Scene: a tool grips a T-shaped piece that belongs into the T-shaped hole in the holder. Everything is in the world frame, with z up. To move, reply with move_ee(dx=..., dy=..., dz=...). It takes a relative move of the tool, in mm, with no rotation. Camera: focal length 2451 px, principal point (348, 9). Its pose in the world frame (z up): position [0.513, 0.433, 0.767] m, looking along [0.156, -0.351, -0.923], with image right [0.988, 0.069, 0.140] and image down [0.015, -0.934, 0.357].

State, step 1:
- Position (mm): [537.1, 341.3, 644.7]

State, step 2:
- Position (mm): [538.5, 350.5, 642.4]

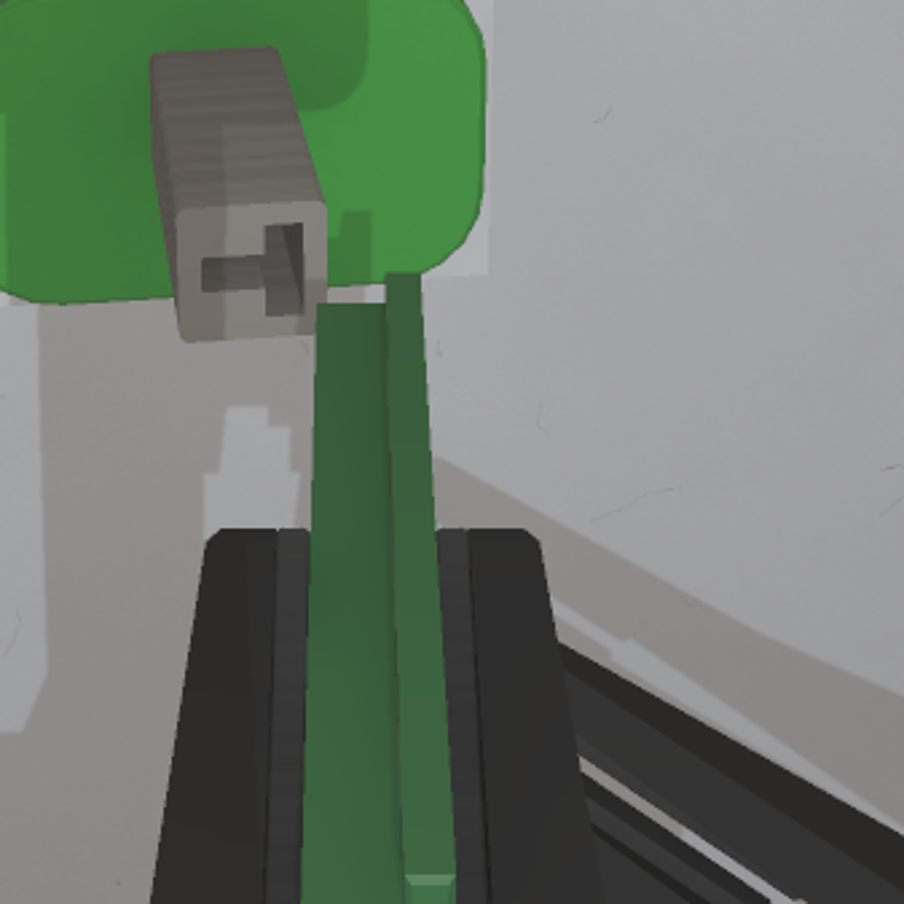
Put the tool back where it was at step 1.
move_ee(dx=-1.4, dy=-9.2, dz=2.3)
